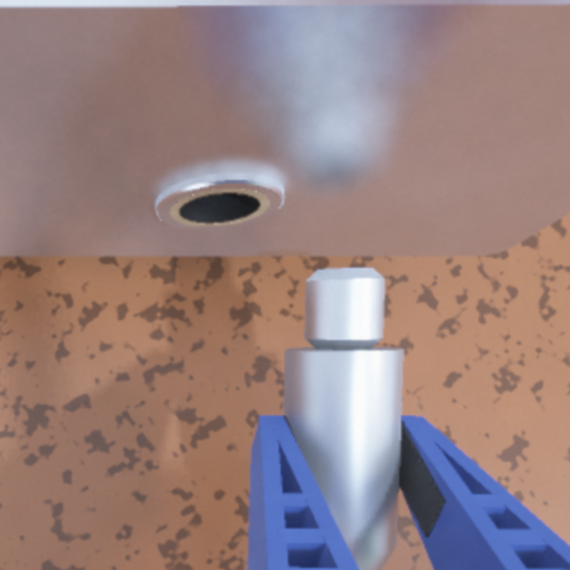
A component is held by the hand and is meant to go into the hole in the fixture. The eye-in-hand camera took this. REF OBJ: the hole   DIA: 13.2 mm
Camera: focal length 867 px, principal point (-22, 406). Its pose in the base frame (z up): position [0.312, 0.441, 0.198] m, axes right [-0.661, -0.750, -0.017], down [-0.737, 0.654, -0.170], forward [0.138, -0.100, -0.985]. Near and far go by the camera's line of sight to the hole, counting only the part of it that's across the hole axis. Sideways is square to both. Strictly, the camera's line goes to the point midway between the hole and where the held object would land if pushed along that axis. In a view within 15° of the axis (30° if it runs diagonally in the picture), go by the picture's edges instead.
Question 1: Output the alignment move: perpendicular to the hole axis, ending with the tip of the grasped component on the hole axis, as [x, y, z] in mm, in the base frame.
[16.0, 17.9, 9.2]
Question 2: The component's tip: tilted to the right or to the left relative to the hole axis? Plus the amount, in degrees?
Right, 4°
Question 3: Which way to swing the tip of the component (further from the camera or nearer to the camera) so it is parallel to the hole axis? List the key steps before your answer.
If it were straight, the component would be seen about 73° from end-on
It's seen about 88° from end-on
Its tail end leans 88 - 73 = 15° further from the camera, so its tip points nearer to the camera
Answer: Further
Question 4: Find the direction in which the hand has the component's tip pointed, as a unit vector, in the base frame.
[0.73, -0.63, 0.28]
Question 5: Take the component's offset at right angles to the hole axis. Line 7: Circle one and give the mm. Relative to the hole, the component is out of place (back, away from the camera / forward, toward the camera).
Back, away from the camera, 16.6 mm
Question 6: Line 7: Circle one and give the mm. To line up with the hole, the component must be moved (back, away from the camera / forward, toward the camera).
Forward, toward the camera, 16.6 mm
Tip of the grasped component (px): (344, 269)
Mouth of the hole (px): (219, 208)
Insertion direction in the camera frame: [0.01, -0.99, 0.17]
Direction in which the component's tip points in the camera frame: [-0.02, -0.99, -0.11]
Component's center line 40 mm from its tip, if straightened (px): (360, 497)
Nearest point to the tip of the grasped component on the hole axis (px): (220, 251)
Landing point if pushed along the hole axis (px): (342, 228)
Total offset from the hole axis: 25.7 mm
